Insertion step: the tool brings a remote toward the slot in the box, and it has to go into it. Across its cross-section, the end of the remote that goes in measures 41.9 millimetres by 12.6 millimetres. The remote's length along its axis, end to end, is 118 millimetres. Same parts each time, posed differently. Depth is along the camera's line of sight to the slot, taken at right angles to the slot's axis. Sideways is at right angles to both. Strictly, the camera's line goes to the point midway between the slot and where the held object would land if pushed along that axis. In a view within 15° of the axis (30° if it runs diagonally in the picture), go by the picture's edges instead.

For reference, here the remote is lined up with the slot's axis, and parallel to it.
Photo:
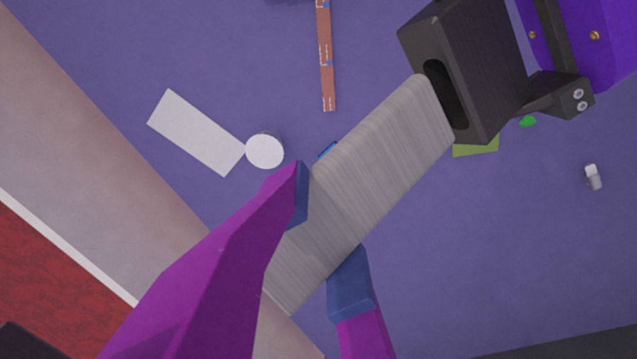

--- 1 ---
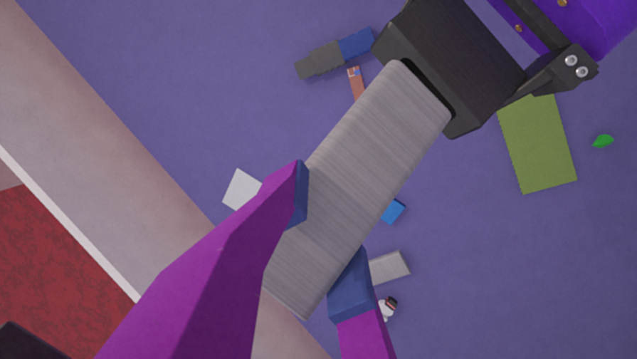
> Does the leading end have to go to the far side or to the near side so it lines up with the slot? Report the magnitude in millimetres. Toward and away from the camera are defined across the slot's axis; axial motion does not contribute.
Far side, 12 mm
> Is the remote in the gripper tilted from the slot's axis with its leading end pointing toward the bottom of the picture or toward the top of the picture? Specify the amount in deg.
Up, 8°
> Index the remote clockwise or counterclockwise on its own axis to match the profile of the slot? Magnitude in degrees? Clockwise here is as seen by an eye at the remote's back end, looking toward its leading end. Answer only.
Counterclockwise, 5°
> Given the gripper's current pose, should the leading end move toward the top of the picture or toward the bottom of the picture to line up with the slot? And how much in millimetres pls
Down, 2 mm
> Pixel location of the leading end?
[419, 90]
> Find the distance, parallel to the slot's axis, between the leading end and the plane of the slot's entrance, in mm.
13 mm

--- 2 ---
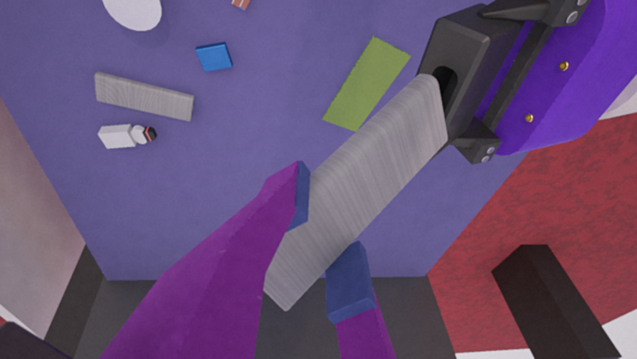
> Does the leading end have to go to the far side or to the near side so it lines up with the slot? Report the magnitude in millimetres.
Far side, 4 mm
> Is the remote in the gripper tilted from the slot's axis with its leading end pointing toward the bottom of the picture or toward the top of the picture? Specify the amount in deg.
Up, 9°
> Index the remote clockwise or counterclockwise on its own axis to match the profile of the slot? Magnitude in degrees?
Clockwise, 23°
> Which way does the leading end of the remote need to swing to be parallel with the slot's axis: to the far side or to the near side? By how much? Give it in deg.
Far side, 18°
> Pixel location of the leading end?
[433, 109]
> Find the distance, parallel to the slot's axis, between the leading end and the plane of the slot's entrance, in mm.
7 mm

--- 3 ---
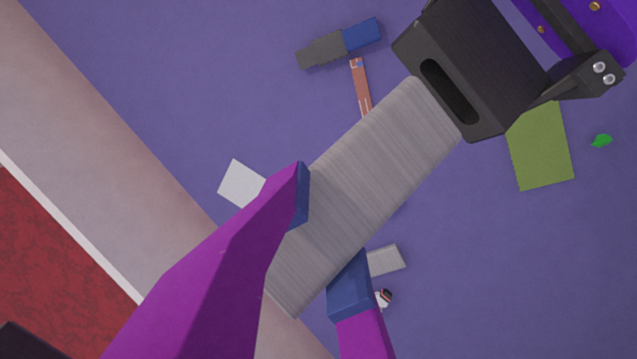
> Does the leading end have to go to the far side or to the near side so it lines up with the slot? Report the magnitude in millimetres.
Far side, 2 mm
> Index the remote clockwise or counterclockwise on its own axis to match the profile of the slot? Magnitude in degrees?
Counterclockwise, 2°
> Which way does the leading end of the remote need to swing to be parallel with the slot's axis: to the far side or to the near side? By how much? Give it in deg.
Near side, 1°
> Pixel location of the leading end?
[433, 109]
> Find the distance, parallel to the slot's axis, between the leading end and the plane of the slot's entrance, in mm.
16 mm

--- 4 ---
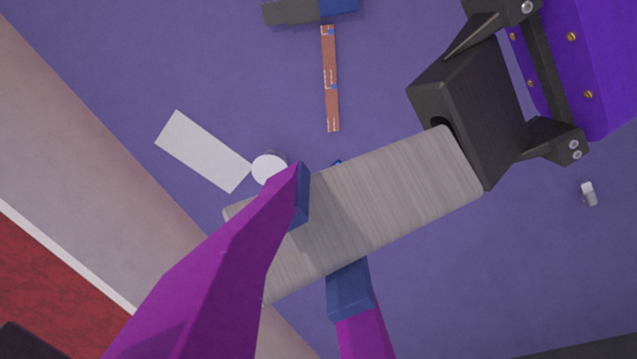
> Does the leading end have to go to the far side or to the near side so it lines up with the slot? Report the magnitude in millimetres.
Far side, 8 mm
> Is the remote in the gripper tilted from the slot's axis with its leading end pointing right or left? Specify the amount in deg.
Right, 19°
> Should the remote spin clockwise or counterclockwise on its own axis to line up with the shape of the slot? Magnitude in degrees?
Clockwise, 30°
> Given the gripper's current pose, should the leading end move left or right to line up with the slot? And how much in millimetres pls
Left, 7 mm
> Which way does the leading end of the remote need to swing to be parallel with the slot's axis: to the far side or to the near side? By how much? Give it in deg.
Near side, 9°
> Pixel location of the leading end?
[458, 160]
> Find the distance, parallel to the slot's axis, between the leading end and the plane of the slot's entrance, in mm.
10 mm
